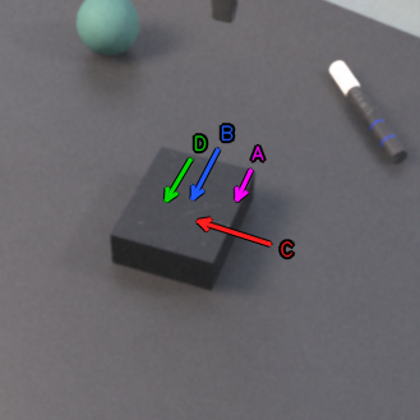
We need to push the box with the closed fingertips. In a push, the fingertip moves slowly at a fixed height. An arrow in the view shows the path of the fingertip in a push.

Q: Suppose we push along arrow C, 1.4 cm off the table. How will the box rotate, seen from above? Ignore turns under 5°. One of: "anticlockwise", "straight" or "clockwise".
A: straight
